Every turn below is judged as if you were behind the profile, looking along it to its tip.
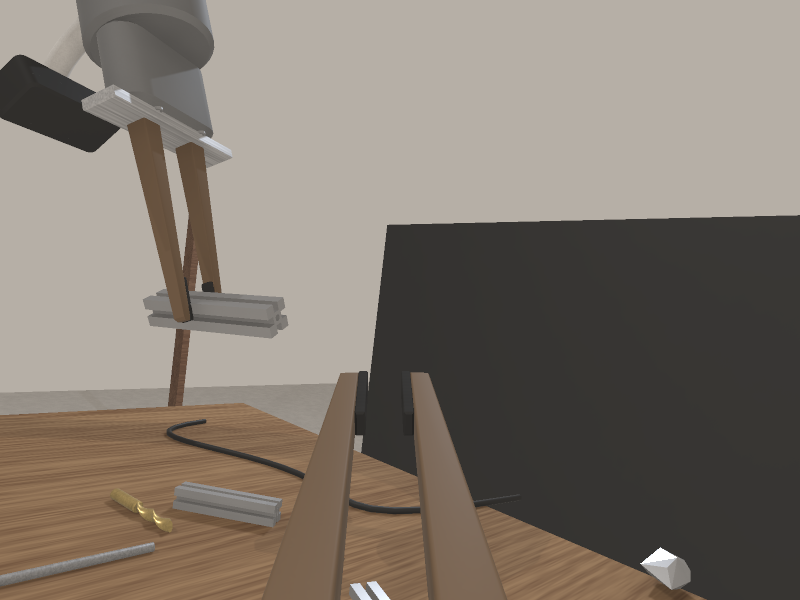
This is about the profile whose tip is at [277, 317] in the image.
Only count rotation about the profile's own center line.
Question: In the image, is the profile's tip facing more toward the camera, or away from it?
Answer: toward
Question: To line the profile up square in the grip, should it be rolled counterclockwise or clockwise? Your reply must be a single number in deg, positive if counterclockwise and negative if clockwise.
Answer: +27
